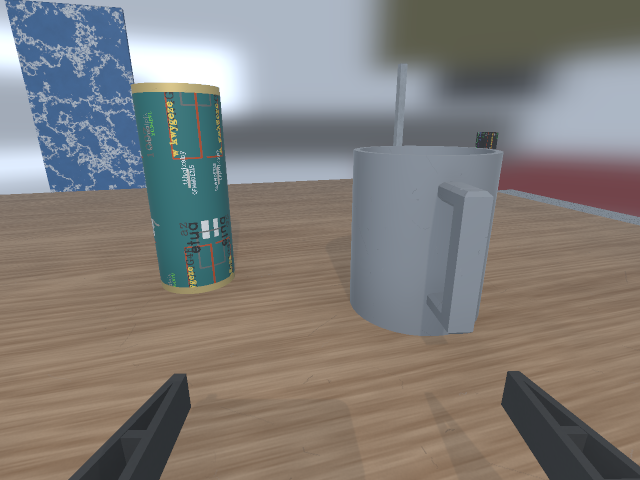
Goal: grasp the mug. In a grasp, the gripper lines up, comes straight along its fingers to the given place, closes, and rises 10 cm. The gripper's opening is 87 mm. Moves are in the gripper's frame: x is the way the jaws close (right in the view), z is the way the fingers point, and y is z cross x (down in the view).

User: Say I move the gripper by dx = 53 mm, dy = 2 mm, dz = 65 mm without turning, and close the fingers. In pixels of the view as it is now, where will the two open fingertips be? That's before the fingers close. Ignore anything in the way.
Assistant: (357, 289) and (548, 288)

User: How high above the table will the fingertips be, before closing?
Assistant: 40 mm

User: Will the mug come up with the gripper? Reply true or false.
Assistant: true
